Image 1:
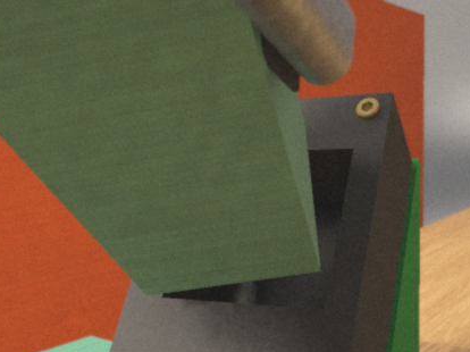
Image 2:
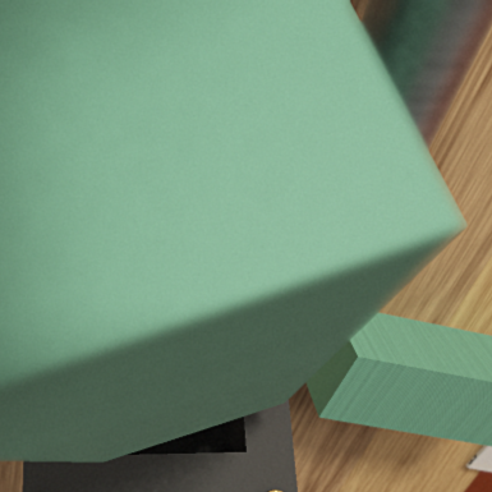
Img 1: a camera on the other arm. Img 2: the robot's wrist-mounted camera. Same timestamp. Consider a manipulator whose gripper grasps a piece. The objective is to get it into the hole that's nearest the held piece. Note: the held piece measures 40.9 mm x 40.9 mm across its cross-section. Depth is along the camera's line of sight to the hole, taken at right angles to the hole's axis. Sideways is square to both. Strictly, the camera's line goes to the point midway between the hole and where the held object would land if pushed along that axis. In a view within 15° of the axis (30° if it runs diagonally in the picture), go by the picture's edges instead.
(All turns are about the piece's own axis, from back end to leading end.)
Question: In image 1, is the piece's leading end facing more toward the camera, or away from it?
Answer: away
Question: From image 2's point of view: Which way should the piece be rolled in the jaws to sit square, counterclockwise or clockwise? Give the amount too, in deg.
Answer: 16° clockwise
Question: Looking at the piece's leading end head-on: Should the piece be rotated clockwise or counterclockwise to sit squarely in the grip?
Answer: counterclockwise
